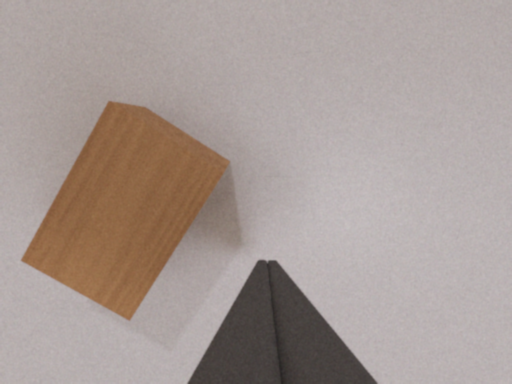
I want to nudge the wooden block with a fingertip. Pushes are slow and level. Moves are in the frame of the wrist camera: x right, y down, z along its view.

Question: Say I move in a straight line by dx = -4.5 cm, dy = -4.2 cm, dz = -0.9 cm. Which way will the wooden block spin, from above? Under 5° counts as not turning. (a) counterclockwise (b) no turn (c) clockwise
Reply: a
